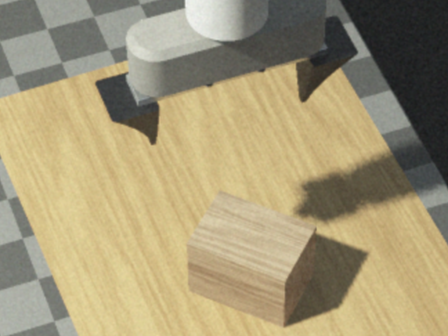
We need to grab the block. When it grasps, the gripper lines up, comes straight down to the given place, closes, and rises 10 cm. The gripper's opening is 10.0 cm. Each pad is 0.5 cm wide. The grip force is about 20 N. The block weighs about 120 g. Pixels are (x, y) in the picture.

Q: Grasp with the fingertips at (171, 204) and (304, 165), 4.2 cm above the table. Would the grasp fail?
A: Yes.
